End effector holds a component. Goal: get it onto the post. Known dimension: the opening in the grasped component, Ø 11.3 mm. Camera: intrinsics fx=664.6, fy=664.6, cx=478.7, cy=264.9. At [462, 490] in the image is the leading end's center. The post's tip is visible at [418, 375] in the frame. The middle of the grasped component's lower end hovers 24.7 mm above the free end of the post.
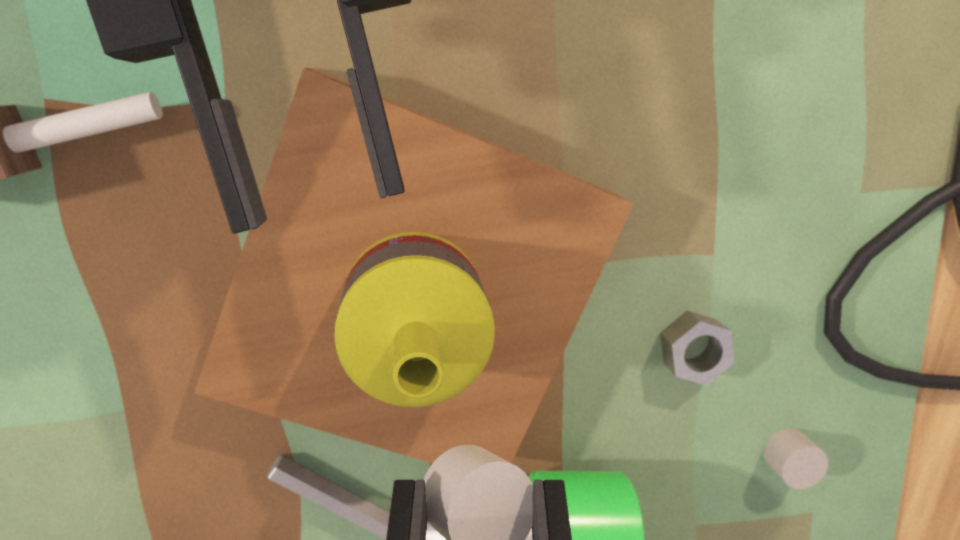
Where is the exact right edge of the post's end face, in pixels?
[443, 372]

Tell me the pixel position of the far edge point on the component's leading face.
[471, 532]

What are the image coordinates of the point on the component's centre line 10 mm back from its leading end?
[487, 507]

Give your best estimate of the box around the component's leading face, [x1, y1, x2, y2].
[420, 444, 502, 536]

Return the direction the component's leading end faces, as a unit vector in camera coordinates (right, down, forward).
[-0.44, 0.01, 0.90]

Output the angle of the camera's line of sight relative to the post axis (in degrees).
26°

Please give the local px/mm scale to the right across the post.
4.8

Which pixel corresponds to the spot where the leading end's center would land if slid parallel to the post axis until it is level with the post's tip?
[452, 420]

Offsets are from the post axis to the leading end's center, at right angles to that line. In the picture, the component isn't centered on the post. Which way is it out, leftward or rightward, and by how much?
Rightward, 6.0 mm

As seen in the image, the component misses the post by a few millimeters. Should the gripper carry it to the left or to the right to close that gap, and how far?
To the left, 6.0 mm

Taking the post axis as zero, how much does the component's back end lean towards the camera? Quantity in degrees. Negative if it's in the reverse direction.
+15

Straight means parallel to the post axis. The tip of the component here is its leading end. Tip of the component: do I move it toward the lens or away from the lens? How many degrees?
Toward the lens, 15°

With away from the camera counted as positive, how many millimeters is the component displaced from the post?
11.2 mm

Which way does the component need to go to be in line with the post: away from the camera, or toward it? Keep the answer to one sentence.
It needs to go toward the camera.

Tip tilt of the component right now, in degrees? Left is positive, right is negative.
+21°

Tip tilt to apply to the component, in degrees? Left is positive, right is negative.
-21°
